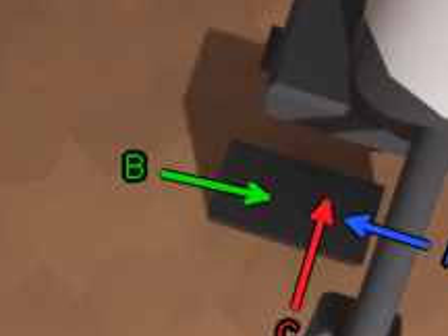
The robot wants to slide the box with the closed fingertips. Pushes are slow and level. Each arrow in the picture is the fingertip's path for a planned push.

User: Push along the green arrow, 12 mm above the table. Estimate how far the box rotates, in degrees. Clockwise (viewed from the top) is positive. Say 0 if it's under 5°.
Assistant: 0
